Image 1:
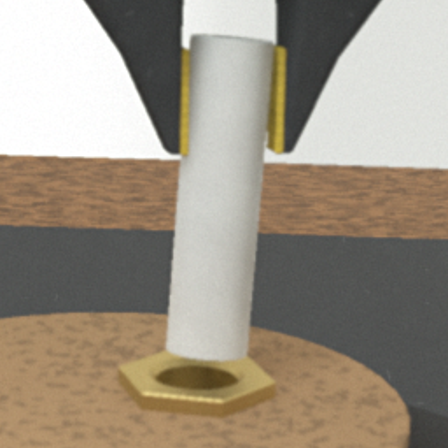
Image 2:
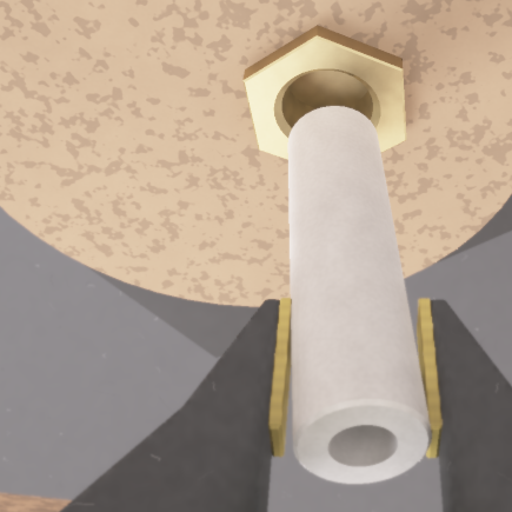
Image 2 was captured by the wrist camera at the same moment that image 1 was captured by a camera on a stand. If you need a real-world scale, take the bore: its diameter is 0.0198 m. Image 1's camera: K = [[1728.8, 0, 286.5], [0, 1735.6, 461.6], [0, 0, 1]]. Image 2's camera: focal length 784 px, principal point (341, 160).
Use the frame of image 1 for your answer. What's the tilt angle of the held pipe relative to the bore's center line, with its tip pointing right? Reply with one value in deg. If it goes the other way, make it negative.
-3

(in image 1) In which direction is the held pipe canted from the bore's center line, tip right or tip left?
left

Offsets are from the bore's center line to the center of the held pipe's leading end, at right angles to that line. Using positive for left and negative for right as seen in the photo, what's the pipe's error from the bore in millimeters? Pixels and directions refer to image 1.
-2.2 mm

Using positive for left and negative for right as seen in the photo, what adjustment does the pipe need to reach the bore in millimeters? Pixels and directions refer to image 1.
+2.2 mm

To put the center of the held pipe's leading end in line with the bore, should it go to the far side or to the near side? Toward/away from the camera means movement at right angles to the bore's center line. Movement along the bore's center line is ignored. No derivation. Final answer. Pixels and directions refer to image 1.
far side

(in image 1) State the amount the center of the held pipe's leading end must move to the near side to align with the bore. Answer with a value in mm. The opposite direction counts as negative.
-2.9

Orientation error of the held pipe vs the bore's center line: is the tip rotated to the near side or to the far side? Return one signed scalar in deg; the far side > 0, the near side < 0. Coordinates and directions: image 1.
-7
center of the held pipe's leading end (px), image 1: (206, 351)
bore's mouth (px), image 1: (196, 373)
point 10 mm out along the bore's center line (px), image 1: (198, 333)
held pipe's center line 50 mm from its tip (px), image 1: (224, 137)
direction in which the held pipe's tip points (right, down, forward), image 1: [-0.09, 0.96, 0.27]
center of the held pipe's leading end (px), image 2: (333, 144)
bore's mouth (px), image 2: (327, 112)
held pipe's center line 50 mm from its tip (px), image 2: (350, 323)
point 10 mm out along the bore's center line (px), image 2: (326, 142)
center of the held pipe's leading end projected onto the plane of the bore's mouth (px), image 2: (333, 124)
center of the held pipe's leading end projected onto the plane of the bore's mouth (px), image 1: (205, 377)

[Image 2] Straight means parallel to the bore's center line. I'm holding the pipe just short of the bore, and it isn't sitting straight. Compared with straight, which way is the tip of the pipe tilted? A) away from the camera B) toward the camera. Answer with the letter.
A

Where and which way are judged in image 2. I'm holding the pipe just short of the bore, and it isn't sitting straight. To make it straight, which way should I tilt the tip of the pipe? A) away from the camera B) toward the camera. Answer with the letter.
B
